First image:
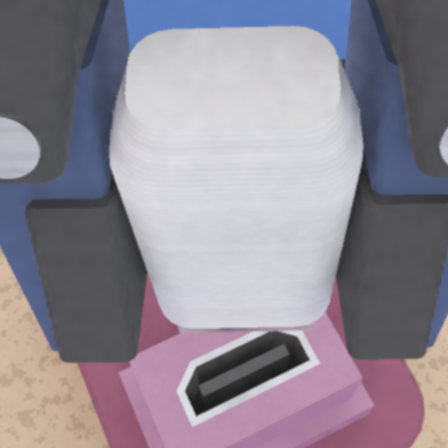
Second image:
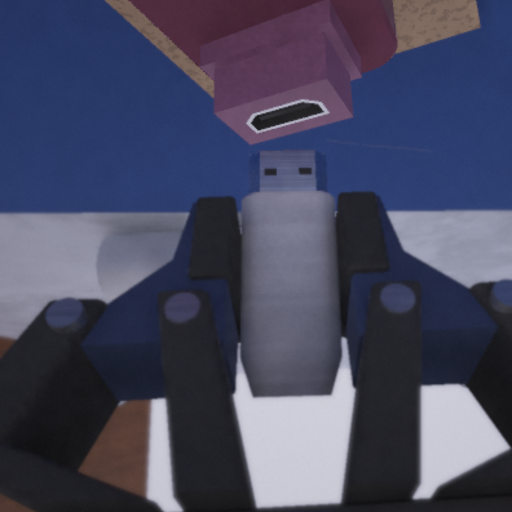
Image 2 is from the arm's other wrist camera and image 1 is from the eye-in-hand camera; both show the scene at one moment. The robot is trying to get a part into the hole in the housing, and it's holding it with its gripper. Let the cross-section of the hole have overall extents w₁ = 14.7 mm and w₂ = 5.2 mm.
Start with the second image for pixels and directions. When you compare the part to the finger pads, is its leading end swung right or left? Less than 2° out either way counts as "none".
none
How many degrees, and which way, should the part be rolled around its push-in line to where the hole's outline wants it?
25° counterclockwise.
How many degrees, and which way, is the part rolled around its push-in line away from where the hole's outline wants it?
25° clockwise.
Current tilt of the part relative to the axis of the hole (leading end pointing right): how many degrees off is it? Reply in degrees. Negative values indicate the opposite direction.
1
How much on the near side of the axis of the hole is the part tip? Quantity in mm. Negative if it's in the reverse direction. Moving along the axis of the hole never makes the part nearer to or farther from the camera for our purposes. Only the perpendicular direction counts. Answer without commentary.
3.2
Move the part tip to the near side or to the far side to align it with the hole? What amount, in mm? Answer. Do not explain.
3.2 mm to the far side
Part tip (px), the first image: (245, 311)
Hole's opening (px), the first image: (244, 367)
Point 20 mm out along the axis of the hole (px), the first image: (242, 311)
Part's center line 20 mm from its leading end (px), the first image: (241, 234)
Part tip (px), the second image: (287, 155)
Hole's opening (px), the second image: (284, 115)
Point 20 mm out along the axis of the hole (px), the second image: (287, 209)
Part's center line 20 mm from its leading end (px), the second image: (289, 260)
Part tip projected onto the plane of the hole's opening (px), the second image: (285, 106)
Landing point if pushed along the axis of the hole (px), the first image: (246, 341)
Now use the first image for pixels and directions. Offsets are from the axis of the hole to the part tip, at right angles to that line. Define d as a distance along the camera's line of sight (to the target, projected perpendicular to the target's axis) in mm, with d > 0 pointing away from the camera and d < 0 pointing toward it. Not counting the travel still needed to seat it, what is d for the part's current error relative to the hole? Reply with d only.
3.2
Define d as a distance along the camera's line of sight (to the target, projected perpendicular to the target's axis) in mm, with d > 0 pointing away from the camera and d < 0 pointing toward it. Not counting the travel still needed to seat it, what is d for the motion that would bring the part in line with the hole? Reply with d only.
-3.2
